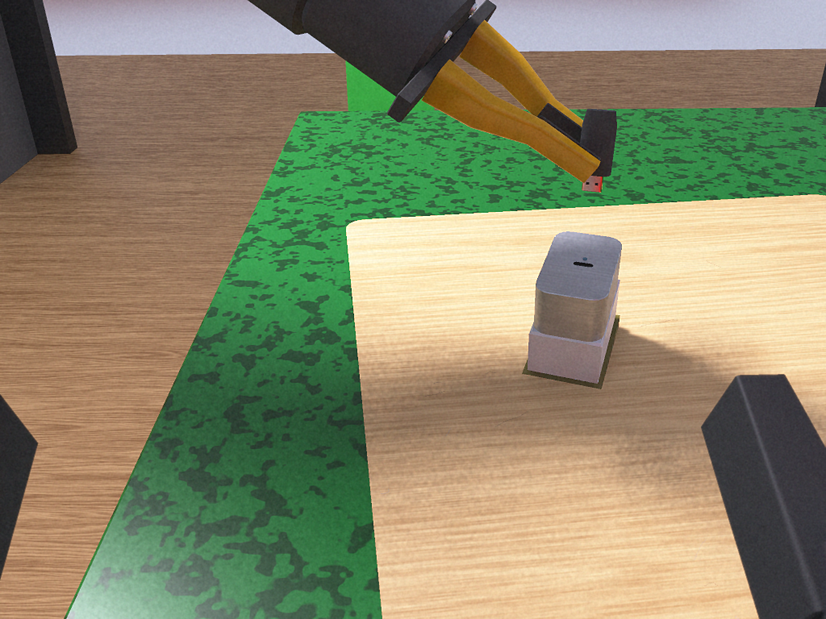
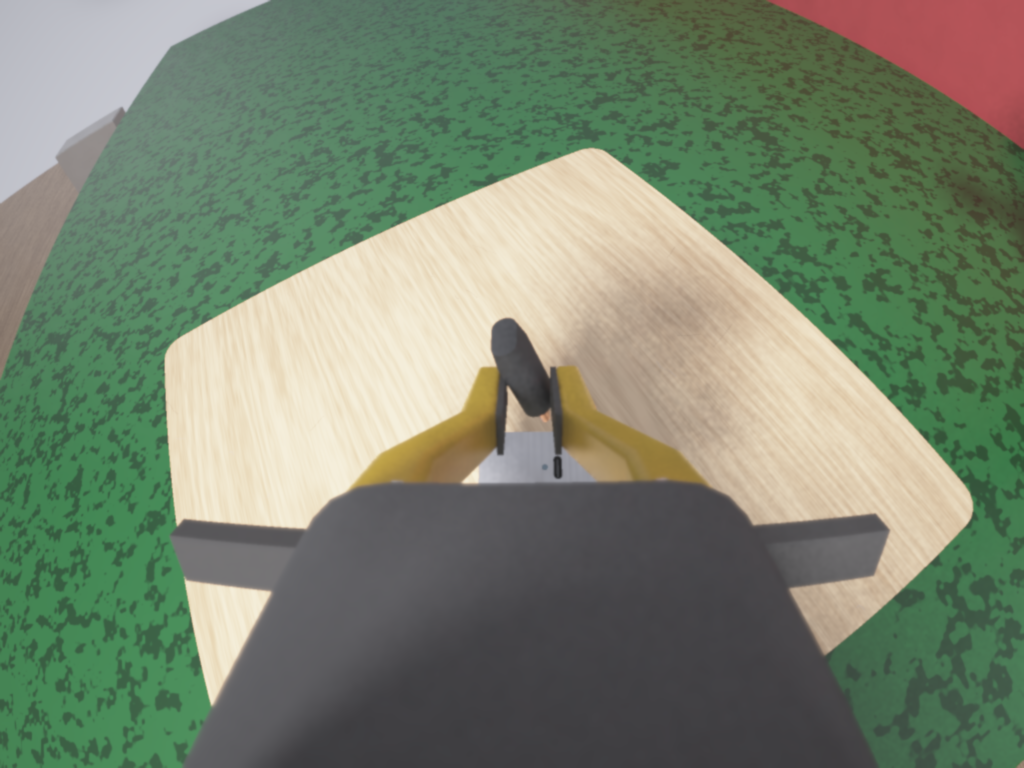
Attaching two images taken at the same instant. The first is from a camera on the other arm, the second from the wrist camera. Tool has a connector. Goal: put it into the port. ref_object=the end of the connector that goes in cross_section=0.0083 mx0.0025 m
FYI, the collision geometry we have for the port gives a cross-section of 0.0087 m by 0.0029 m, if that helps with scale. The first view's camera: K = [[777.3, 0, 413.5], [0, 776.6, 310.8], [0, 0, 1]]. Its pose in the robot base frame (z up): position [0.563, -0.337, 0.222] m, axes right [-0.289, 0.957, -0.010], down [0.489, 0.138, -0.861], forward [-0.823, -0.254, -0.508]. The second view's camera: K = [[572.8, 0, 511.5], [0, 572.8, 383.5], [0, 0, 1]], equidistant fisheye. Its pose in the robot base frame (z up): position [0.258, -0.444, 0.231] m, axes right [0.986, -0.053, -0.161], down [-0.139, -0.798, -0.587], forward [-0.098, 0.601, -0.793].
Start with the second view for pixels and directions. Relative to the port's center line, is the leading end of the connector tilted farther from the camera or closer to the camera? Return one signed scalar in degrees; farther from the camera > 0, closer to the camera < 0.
2

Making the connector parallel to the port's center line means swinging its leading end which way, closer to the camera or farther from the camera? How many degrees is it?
closer, 2°

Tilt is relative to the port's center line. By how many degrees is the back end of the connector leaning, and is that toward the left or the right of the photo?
18°, toward the left.

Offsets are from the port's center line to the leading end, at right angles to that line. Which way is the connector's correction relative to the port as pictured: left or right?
Right

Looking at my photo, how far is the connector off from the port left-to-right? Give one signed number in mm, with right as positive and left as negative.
-4.6 mm

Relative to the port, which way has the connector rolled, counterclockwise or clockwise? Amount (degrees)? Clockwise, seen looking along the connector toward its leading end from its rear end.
0°
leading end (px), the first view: (591,191)
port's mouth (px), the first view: (583,264)
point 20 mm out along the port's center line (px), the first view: (586,225)
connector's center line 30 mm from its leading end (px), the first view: (600,117)
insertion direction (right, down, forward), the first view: [0.06, 0.79, 0.61]
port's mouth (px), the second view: (557,467)
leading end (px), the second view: (545,409)
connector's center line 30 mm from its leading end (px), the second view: (507,343)
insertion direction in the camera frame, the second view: [0.03, 0.59, 0.80]
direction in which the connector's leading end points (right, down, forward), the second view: [0.34, 0.55, 0.76]
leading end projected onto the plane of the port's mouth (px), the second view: (543,467)
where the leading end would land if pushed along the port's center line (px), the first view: (585,258)

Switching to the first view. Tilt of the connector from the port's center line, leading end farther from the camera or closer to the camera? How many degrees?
closer, 18°

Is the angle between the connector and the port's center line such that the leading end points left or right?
left

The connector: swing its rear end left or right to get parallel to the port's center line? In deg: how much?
left, 2°
